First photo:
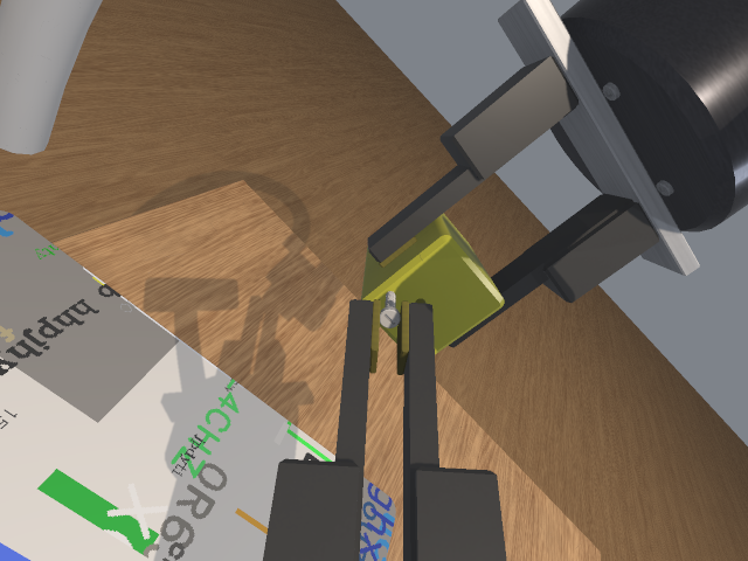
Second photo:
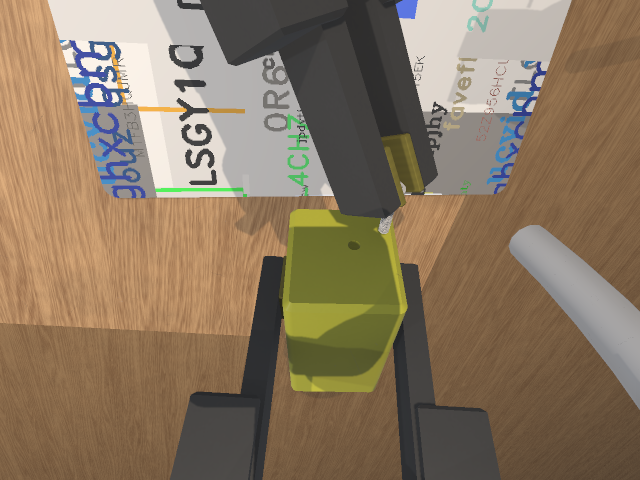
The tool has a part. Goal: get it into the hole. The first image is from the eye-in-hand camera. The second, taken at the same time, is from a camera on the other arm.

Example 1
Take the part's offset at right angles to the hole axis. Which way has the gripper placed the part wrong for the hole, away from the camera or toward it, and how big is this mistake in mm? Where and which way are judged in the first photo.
Toward the camera, 4 mm.

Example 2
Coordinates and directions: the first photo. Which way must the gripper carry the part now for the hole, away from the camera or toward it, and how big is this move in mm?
Away from the camera, 4 mm.

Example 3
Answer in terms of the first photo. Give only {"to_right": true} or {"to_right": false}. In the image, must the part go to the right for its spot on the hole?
{"to_right": true}

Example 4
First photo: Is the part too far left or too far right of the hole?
left

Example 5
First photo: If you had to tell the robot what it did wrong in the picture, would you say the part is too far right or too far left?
I'd say it's too far left.
